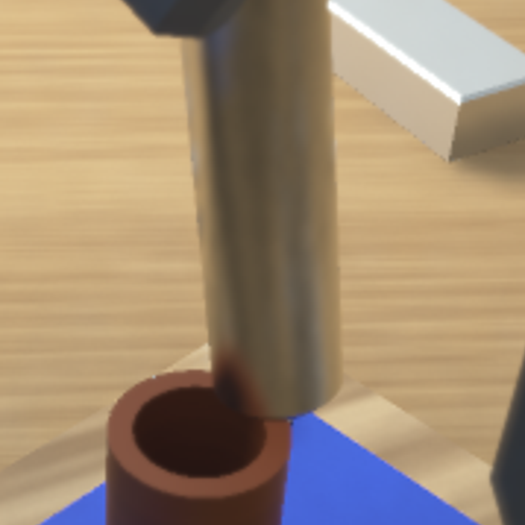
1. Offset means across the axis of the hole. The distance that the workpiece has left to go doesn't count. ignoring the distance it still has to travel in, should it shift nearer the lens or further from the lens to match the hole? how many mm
nearer the lens, 4.6 mm
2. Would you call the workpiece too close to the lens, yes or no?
No
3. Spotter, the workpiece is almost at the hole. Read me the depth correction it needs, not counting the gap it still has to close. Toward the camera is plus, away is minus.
+4.6 mm
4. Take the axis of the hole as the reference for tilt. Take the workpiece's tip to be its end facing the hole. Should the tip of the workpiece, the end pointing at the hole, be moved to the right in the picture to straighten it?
No
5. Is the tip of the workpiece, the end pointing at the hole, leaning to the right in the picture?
Yes
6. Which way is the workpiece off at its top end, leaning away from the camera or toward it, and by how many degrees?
Away from the camera, 6°
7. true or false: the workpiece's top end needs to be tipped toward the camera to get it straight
true
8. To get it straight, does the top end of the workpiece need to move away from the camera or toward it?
Toward
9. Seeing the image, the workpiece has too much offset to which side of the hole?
The right
